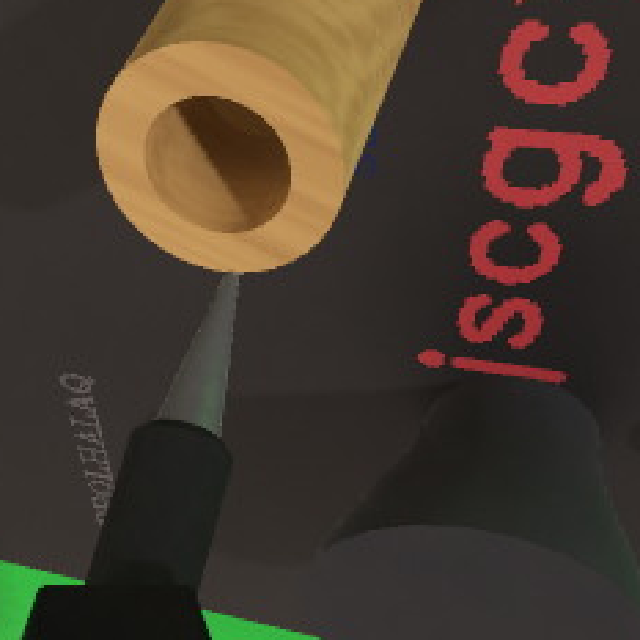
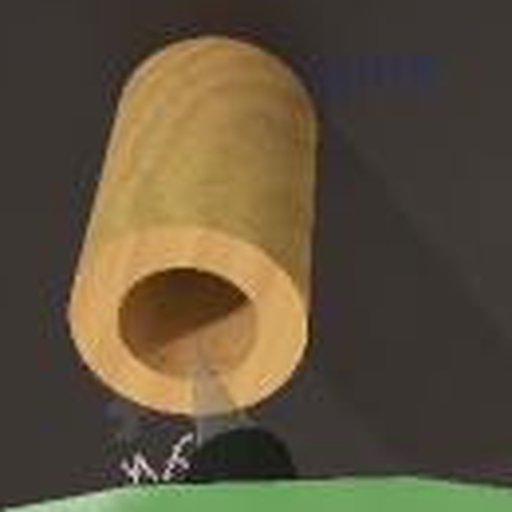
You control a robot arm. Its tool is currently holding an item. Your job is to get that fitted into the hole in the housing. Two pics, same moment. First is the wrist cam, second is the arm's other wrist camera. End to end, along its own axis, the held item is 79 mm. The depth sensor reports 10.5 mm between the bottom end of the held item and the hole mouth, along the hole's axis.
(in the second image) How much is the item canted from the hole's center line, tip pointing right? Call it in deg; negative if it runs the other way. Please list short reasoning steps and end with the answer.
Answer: Tip at [195, 355]
10 mm back along its center line: [220, 423]
If it were straight, that would be at [185, 430]
The difference has a component of 33.9 px right
At about 12.02 px/mm, that's 33.9 / 12.02 = 2.8 mm
Its back end leans asin(2.8 / 10) = 16° that way, so its tip points left
So: -16
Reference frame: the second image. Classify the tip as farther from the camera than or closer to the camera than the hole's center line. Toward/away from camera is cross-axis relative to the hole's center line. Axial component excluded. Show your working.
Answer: The second image: tip at [195, 355], hole at [188, 325]
The first image: tip at [232, 273], hole at [216, 168]
Let g be the gap along the axis, d the offset away from the second image's camera, and s the offset to the right in the second image
s ≈ 1.0 mm
In the second image it looks 2.5 mm out along the axis: 0.62 g + 0.78 d = 2.5
In the first image it looks 5.3 mm across the axis (right is positive): -0.98 d + 0.19 s = 5.3
Solving: g = 10.6 mm, d = -5.2 mm
So: closer
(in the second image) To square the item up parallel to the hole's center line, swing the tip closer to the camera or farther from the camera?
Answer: closer
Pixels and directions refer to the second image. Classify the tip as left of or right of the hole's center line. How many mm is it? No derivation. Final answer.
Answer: 1.0 mm right
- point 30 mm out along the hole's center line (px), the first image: [92, 411]
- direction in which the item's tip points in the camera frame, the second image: [-0.28, -0.60, 0.75]
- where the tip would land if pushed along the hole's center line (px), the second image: [205, 284]
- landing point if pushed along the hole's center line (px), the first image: [267, 197]
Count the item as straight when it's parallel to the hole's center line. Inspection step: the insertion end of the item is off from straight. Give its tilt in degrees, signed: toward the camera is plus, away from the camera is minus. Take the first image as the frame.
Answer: 15°
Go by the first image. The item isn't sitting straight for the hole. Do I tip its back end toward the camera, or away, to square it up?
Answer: Toward
